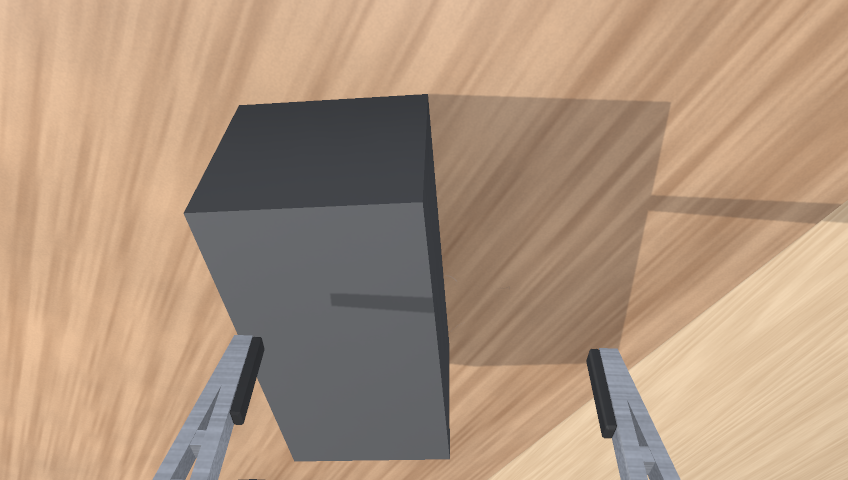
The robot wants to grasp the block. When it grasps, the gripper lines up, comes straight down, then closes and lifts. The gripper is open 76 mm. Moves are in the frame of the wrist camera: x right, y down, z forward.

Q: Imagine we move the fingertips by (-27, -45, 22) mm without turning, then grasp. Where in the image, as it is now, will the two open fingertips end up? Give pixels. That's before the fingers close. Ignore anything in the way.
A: (185, 162) and (464, 172)

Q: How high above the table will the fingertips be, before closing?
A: 17 mm

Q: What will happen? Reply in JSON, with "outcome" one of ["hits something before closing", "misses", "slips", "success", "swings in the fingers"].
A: {"outcome": "success"}
